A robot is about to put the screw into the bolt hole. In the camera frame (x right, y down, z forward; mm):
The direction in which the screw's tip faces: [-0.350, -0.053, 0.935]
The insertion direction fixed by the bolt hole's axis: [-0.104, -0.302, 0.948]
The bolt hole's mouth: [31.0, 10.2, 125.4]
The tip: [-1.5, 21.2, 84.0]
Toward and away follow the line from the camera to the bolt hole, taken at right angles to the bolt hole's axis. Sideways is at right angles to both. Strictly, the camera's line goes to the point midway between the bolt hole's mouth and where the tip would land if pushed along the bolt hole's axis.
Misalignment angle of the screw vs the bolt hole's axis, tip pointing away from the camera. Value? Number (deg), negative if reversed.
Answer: 5.4

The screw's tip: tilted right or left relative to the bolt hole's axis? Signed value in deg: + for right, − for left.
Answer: -19.5

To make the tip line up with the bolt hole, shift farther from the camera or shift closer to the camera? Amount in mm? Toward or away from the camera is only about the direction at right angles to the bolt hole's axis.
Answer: Farther, 19 mm

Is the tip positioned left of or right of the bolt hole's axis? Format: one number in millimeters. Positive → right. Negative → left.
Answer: -32
